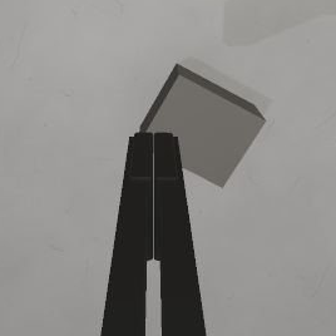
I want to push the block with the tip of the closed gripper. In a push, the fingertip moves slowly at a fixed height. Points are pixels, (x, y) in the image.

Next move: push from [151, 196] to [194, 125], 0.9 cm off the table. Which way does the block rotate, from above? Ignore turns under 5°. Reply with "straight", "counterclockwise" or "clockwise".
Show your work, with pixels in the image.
In the image, it goes mostly up.
The center of mass is at [198, 123].
The push's line passes through the center of mass.
Pushing up, through the center of mass, slides it with almost no turn.
Answer: straight
